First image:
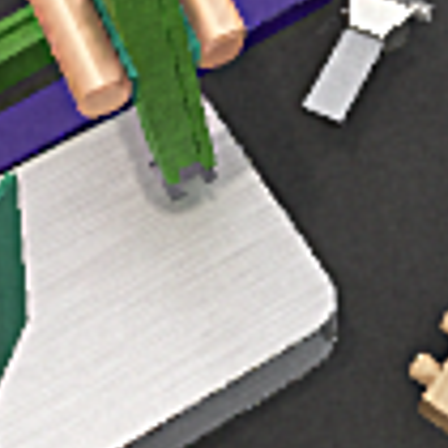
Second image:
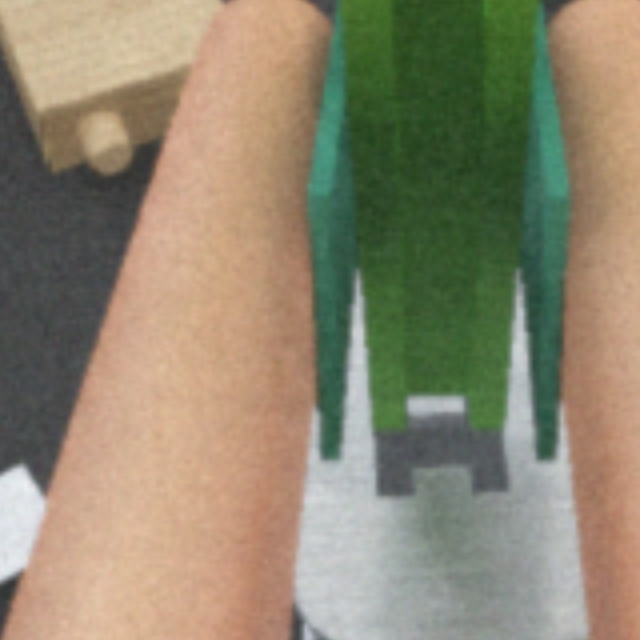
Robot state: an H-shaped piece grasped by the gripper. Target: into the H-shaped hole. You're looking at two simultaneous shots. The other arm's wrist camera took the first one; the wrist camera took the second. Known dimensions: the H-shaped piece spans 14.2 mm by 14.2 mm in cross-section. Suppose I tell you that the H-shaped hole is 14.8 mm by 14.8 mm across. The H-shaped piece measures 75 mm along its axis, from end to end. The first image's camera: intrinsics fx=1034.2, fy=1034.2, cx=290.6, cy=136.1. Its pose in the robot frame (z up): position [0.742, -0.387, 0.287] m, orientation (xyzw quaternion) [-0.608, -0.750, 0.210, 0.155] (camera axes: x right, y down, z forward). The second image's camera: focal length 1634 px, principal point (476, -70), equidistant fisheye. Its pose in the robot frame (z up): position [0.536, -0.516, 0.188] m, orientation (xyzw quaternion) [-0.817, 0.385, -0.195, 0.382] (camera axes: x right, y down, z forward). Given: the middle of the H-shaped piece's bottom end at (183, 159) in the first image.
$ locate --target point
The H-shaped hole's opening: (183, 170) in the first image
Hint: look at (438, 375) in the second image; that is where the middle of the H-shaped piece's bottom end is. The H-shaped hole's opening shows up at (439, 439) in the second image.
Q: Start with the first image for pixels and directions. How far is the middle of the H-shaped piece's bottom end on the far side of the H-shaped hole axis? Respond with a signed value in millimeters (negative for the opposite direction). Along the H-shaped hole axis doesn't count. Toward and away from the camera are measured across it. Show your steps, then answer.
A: The first image: tip at (183, 159), H-shaped hole at (183, 170)
The second image: tip at (438, 375), H-shaped hole at (439, 439)
Let g be the gap along the axis, d the offset away from the first image's camera, and s the offset to the right in the first image
s ≈ 0.6 mm
In the first image it looks 2.9 mm out along the axis: 0.49 g + 0.87 d = 2.9
In the second image it looks 7.1 mm out along the axis: 0.54 g - 0.82 d + 0.18 s = 7.1
Solving: g = 9.7 mm, d = -2.1 mm
So: -2.1
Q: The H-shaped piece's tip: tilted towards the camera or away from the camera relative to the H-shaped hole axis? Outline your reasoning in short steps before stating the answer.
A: Tip at (183, 159)
50 mm back along its center line: (148, 34)
If it were straight, that would be at (158, 54)
The difference has a component of 23.3 px away from the camera
At about 3.48 px/mm, that's 23.3 / 3.48 = 6.7 mm
Its upper end leans asin(6.7 / 50) = 8° that way, so its tip points towards the camera
So: towards
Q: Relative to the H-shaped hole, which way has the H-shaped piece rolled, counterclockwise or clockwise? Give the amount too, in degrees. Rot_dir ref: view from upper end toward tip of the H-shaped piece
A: 4° clockwise
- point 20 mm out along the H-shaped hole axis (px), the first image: (175, 134)
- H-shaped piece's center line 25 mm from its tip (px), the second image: (438, 255)
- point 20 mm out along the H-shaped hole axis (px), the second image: (440, 334)
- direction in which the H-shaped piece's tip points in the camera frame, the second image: [-0.02, 0.68, 0.73]
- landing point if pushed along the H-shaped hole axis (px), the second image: (438, 423)
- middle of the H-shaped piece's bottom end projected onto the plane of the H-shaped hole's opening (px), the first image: (187, 176)
